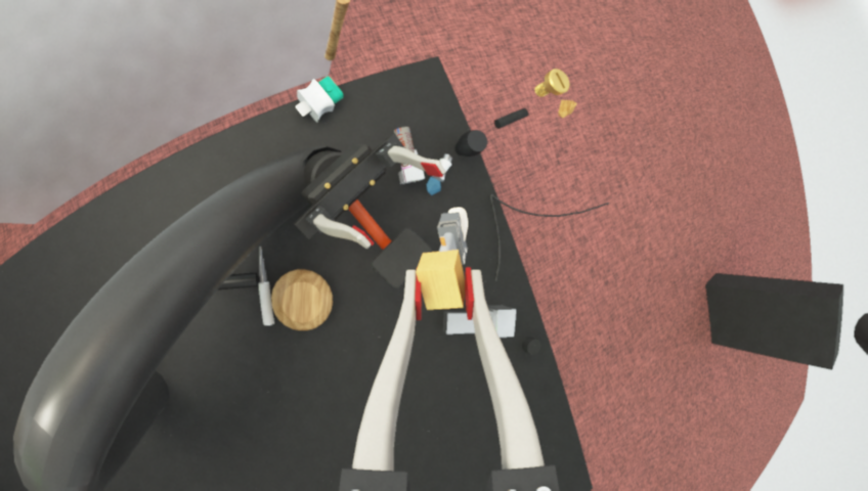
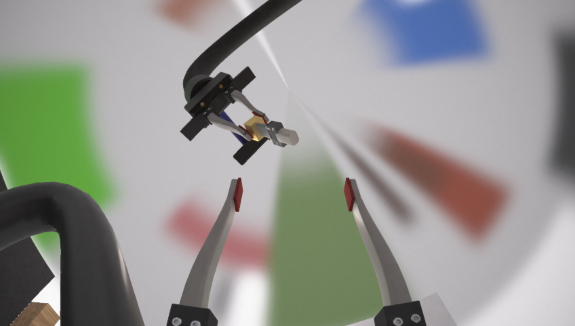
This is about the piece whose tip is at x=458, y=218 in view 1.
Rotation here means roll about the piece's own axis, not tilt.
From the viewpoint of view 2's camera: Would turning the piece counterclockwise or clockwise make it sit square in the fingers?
counterclockwise
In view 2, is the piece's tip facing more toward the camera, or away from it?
toward
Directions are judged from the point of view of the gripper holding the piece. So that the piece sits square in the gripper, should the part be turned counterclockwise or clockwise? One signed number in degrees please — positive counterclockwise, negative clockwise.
-13
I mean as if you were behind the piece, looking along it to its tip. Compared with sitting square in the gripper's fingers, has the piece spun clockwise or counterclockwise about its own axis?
counterclockwise
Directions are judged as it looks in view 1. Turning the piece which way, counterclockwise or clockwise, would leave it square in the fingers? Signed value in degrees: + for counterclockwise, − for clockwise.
-13
